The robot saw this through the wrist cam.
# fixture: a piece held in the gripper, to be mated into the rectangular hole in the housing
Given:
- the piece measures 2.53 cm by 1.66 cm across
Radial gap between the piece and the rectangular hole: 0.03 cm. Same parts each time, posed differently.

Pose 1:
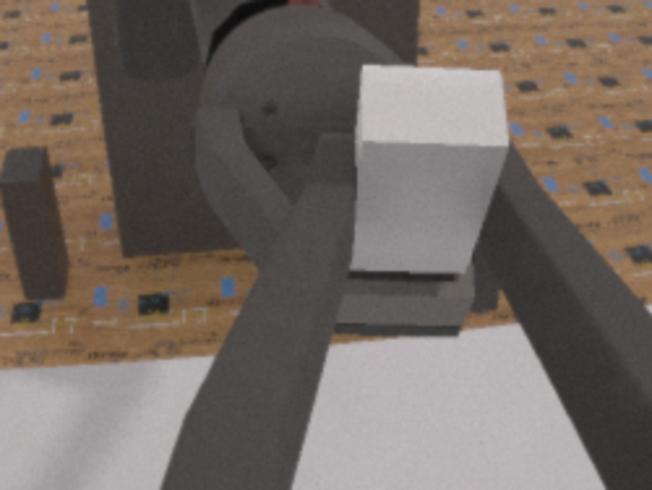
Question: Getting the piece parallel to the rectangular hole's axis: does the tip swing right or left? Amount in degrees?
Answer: 0 deg

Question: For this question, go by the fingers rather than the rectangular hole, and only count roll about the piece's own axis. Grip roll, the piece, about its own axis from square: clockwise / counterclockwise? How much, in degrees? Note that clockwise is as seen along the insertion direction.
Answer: 0 deg

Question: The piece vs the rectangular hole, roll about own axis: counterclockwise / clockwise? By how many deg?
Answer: 0 deg
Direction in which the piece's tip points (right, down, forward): [-0.01, 0.56, 0.83]

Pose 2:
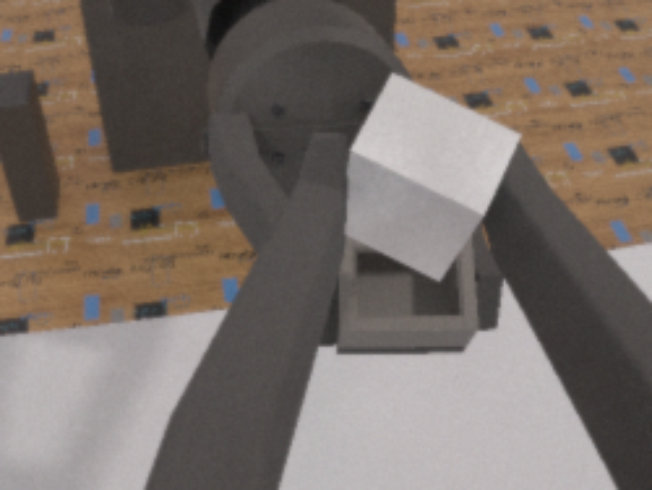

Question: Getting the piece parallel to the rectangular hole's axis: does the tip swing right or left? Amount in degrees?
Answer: 2 deg right

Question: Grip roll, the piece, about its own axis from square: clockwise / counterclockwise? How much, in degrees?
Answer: 25 deg clockwise

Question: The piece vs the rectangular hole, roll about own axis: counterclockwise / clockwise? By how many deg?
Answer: 28 deg clockwise
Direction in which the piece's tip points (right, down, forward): [-0.02, 0.36, 0.93]

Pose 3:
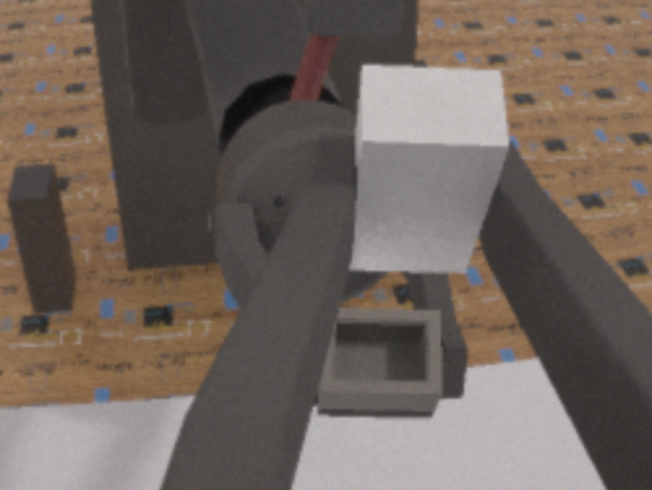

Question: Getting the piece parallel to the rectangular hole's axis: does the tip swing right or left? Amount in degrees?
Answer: 0 deg

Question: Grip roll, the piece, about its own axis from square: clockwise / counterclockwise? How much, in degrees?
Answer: 0 deg

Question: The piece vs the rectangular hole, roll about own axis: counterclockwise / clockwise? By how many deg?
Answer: 0 deg
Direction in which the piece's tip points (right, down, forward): [-0.01, 0.56, 0.83]
